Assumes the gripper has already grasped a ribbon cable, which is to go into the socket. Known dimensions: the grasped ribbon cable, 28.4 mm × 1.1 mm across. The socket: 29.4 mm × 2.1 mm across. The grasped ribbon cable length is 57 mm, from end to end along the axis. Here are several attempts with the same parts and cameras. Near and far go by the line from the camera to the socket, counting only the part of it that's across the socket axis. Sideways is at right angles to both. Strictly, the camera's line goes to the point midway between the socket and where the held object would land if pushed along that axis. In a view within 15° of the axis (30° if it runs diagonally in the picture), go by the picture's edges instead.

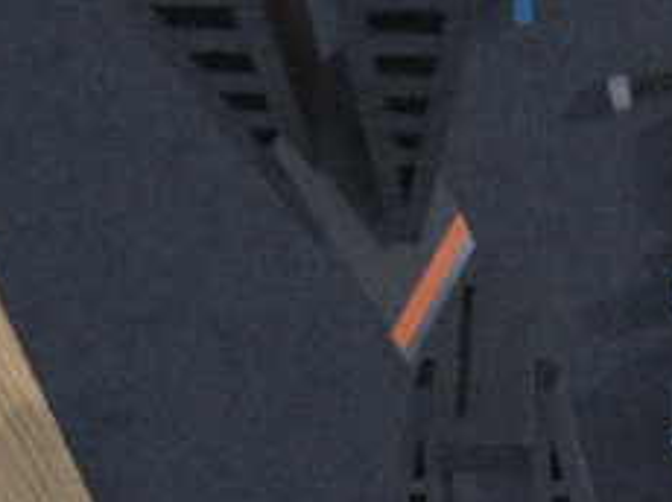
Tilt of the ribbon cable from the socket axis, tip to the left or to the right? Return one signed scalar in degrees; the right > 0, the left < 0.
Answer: 9

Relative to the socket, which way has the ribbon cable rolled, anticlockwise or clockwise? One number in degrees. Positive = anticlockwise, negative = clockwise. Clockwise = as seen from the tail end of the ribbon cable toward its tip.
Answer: -22

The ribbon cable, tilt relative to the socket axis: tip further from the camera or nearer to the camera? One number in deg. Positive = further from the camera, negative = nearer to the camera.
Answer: -7

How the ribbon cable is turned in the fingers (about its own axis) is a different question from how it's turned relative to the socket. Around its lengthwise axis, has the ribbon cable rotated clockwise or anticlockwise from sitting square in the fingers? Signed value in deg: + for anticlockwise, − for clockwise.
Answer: -23

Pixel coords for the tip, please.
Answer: (440, 302)

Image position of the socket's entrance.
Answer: (463, 348)

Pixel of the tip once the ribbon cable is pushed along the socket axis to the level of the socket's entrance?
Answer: (446, 326)

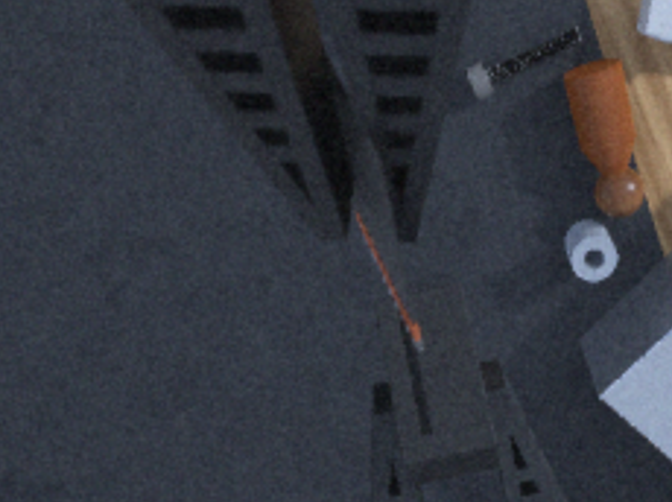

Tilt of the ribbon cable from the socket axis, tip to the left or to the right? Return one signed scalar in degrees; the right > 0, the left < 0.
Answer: -2

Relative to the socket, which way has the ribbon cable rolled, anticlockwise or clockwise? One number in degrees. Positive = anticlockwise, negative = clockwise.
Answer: 13

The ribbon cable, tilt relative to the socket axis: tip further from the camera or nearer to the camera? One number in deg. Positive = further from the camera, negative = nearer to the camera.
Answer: -3

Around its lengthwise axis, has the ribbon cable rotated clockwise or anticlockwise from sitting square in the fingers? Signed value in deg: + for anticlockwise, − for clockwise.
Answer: 27

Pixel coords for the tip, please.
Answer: (392, 291)

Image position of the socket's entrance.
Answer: (413, 370)

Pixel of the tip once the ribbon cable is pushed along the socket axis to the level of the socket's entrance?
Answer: (407, 339)

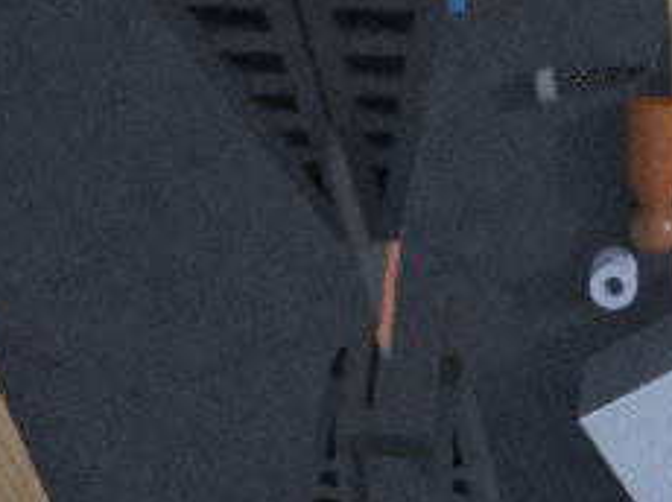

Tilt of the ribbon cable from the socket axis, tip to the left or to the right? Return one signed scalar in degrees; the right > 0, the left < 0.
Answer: 1

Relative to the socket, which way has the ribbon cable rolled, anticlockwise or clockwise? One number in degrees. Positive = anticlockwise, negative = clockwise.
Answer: 1

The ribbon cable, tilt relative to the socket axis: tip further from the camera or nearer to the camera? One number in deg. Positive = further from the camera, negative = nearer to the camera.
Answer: -4

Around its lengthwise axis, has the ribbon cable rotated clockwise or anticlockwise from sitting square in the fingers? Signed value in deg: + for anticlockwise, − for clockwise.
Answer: 0

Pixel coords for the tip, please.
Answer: (392, 291)

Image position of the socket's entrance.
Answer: (375, 344)

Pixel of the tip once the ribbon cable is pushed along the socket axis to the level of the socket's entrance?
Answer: (403, 339)

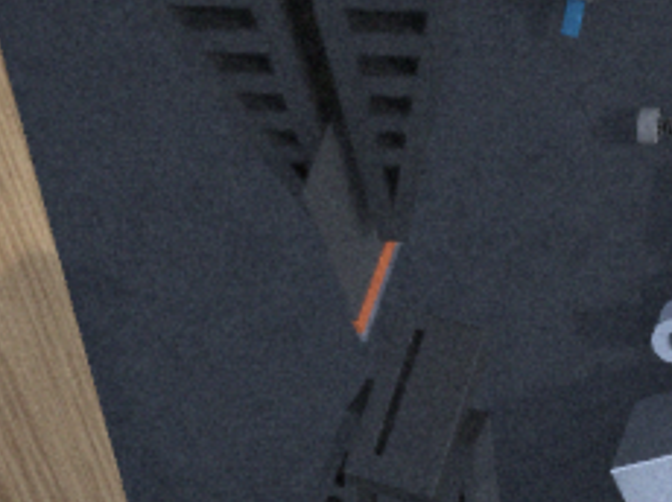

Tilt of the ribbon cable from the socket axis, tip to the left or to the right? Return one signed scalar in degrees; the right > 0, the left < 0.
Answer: -1

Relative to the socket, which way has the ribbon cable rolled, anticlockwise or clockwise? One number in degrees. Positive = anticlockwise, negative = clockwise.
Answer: 0

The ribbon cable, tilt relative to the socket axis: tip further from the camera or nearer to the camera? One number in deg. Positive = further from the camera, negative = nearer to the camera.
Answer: 1

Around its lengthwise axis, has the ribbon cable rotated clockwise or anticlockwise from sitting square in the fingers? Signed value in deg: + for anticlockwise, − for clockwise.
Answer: -15

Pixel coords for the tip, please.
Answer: (386, 275)

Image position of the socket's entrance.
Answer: (398, 390)

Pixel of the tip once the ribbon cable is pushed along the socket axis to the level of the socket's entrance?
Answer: (400, 318)

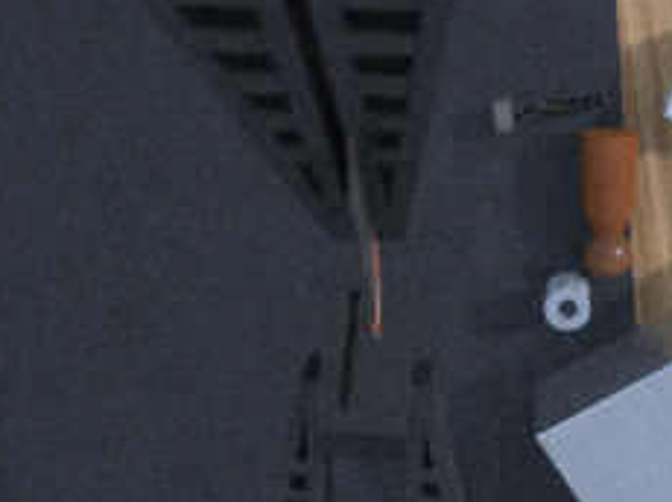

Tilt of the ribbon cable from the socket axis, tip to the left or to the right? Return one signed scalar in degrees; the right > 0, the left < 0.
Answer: 2

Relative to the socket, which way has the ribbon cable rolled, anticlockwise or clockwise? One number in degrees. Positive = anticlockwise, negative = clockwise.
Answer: 6

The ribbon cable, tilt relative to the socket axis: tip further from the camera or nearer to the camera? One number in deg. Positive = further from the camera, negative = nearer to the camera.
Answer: 10

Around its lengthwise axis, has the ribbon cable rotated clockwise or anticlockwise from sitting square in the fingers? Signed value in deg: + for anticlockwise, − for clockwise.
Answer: 5

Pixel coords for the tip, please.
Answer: (375, 269)

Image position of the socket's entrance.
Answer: (348, 346)

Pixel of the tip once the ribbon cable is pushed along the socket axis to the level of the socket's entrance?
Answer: (382, 339)

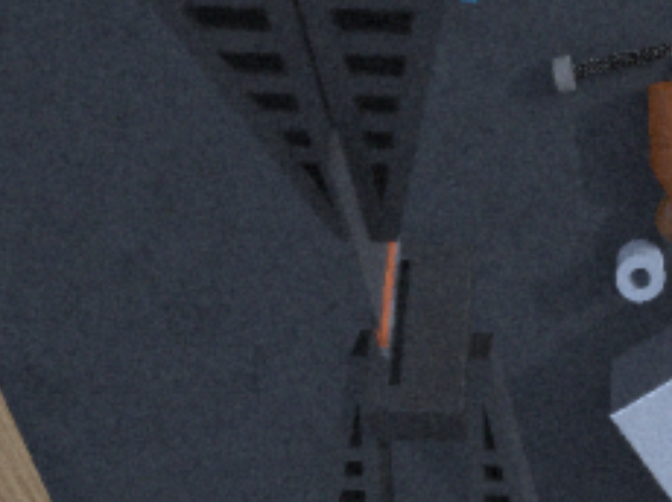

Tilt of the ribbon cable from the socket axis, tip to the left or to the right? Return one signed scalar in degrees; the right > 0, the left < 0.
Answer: 0

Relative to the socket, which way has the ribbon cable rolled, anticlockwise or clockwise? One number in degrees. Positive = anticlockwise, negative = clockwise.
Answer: 0

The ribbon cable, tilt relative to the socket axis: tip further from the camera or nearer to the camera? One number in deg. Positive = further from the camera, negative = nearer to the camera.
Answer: 0

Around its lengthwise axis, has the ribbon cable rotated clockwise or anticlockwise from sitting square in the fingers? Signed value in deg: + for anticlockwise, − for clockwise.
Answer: 0

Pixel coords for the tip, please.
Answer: (392, 291)

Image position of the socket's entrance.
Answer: (399, 319)

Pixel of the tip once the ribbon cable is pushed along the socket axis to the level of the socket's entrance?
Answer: (399, 319)

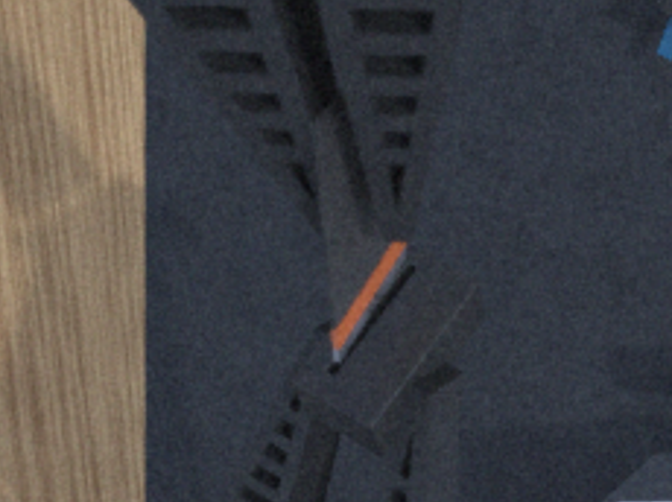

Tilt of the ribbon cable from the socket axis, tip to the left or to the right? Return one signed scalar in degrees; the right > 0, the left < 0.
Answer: -9

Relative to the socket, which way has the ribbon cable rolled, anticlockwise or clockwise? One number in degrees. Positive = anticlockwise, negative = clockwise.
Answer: 9

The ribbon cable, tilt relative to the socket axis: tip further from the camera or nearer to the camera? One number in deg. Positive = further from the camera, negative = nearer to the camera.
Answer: -6

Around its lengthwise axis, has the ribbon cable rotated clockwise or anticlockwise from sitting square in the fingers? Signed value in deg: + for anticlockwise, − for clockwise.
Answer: -20

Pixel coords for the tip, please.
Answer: (371, 307)

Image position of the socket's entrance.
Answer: (372, 317)

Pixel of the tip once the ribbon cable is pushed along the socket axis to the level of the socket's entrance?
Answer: (378, 331)

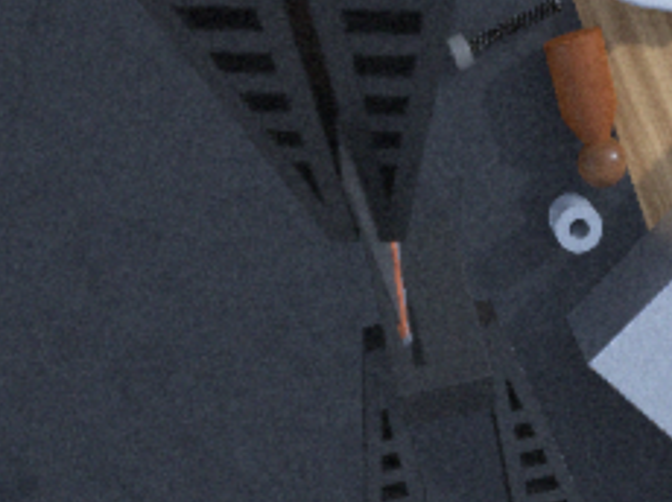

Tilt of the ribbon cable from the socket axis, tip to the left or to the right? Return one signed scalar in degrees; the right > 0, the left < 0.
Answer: 3

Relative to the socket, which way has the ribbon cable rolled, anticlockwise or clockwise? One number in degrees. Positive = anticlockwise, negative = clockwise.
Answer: -6

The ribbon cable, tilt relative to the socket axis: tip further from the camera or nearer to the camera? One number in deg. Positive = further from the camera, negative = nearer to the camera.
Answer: 5

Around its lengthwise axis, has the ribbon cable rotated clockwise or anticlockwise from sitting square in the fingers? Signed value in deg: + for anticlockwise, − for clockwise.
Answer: 10

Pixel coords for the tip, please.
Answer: (399, 279)

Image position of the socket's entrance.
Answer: (405, 304)

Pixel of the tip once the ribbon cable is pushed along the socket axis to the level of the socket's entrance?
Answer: (407, 314)
